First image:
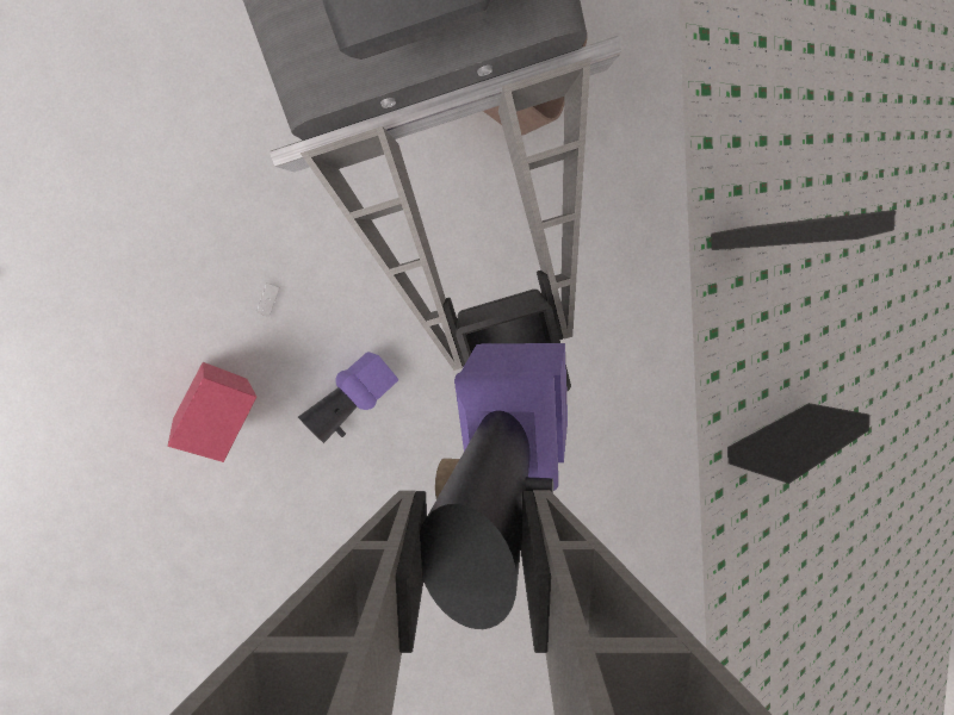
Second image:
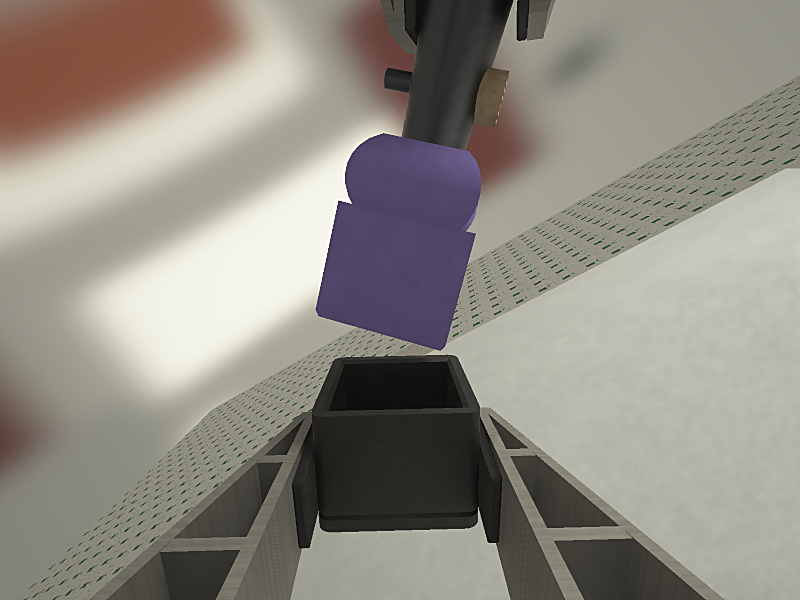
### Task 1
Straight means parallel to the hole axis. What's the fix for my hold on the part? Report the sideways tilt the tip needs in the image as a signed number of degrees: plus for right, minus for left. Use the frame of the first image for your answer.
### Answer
-15°

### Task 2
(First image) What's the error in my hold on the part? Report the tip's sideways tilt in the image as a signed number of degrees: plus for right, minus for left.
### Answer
15°

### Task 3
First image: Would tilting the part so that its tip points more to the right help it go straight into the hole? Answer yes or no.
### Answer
no

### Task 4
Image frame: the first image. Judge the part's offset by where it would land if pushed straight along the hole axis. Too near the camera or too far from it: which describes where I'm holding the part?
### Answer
Too far from it.

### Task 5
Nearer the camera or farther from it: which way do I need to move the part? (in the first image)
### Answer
Nearer the camera.

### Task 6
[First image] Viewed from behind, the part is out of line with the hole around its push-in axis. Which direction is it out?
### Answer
Clockwise

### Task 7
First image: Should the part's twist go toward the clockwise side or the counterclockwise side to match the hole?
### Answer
counterclockwise

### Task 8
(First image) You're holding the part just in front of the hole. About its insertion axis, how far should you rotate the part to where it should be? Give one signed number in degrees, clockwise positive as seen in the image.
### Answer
-11°

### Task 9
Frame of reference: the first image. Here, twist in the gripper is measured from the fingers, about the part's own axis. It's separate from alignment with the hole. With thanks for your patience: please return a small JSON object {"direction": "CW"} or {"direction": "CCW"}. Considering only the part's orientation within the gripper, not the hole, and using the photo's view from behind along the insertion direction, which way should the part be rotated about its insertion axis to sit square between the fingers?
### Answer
{"direction": "CW"}

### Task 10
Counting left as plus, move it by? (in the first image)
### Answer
1 mm

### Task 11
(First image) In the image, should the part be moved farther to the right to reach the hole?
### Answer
No

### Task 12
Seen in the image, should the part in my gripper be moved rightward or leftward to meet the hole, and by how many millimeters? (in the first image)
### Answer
Leftward, 1 mm
